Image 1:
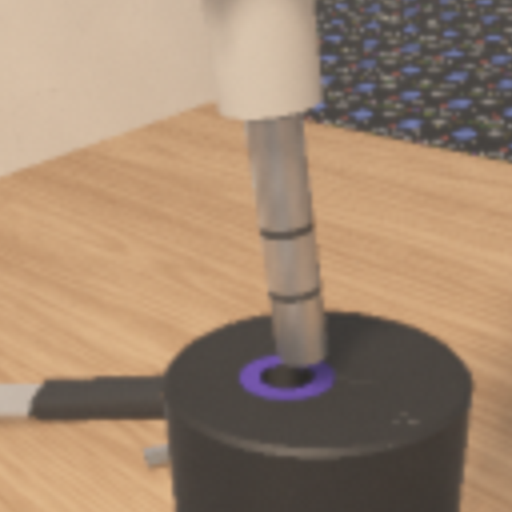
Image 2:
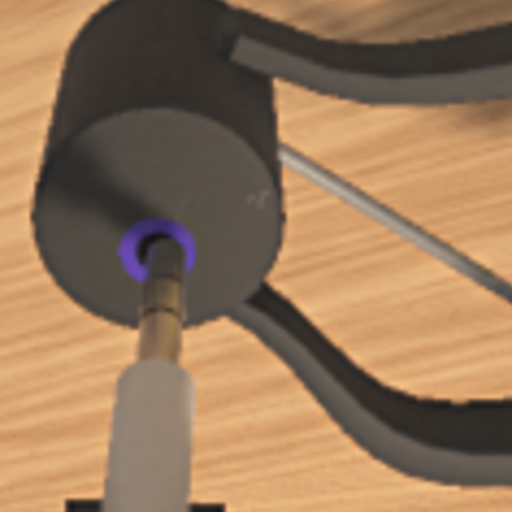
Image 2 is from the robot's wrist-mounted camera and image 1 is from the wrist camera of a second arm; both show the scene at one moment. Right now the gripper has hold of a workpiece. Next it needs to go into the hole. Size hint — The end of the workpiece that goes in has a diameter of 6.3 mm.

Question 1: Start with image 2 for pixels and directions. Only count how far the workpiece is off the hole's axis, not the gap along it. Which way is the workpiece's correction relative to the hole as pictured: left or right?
Left

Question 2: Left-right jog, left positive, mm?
1.5 mm

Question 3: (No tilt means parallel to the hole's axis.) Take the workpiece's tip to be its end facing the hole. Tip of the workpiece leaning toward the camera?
Yes

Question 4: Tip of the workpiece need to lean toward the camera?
No

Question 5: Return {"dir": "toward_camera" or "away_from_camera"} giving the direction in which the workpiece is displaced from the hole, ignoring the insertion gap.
{"dir": "toward_camera"}

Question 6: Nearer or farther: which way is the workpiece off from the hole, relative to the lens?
Nearer

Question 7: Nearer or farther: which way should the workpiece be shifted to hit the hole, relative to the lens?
Farther
